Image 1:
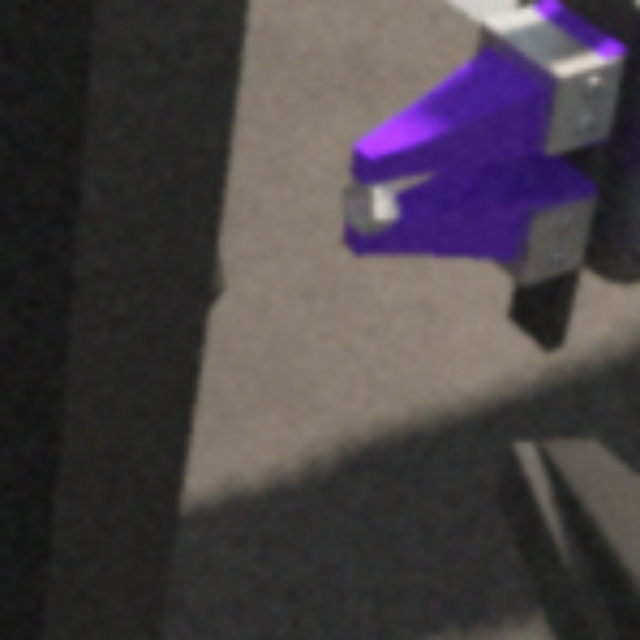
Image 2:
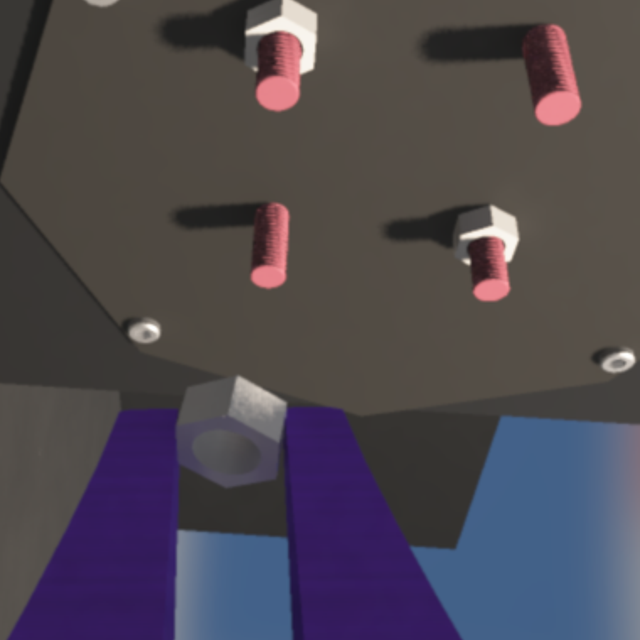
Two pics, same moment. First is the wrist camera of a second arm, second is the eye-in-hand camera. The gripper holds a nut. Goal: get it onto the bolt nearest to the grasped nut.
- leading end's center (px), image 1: x=357, y=204
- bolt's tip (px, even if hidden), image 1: x=130, y=267
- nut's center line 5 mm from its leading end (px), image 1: x=379, y=201
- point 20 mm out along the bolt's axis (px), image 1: x=222, y=234
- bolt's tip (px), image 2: x=276, y=94
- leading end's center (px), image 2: x=236, y=411
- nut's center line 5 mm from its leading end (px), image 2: x=226, y=452
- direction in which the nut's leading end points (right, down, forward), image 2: [0.18, -0.68, 0.71]
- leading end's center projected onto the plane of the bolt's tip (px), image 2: x=264, y=77
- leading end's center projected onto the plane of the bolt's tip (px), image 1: x=139, y=284

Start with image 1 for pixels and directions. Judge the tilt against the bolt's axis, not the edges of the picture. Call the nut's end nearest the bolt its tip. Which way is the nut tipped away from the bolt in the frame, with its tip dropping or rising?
rising

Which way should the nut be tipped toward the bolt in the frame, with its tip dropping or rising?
dropping

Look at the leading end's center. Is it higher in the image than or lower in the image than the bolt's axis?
lower

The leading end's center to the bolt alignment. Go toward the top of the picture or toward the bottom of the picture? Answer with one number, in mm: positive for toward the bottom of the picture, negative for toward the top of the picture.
-3

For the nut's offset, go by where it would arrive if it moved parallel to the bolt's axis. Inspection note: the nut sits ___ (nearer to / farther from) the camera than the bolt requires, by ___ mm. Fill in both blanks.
Nearer to, 1 mm

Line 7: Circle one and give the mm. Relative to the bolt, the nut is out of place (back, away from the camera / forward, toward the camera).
Forward, toward the camera, 1 mm
